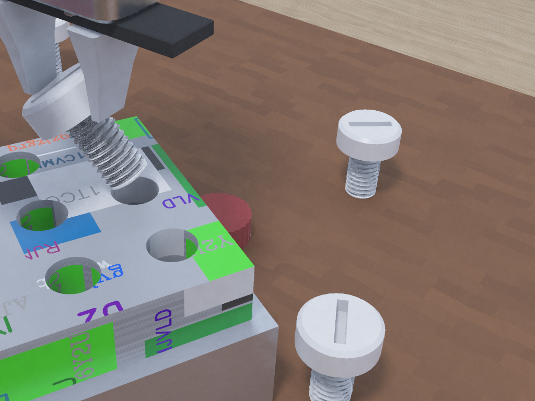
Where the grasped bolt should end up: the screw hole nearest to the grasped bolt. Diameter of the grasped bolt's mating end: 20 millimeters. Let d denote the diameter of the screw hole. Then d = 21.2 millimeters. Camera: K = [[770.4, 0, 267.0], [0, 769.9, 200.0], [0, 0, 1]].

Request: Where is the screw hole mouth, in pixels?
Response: (134, 190)
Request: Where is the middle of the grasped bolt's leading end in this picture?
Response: (129, 176)
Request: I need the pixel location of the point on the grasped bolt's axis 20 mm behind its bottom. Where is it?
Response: (101, 139)
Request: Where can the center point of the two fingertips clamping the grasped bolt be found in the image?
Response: (73, 100)
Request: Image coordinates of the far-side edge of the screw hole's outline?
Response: (133, 176)
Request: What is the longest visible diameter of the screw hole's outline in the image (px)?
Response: 48
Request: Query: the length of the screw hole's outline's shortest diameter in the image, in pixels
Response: 28
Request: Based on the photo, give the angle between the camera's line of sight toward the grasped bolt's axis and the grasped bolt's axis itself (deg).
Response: 73
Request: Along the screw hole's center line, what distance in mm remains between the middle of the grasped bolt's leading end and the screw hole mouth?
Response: 10.5 mm
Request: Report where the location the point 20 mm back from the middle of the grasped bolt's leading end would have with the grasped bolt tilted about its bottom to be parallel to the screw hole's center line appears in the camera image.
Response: (126, 136)
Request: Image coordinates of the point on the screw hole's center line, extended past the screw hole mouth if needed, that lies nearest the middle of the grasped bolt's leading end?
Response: (133, 170)
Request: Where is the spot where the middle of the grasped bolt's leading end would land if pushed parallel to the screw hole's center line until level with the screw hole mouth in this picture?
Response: (130, 195)
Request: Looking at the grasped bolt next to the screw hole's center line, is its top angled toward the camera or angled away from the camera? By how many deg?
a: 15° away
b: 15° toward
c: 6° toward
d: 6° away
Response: a
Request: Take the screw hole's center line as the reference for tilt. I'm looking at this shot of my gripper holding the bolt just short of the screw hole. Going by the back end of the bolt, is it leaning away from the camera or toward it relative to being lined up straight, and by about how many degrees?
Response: Away from the camera, 15°
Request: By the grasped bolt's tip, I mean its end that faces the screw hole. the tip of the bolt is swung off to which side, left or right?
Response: right
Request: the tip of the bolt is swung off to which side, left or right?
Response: right
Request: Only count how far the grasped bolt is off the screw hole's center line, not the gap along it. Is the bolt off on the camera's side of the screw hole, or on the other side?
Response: the camera's side
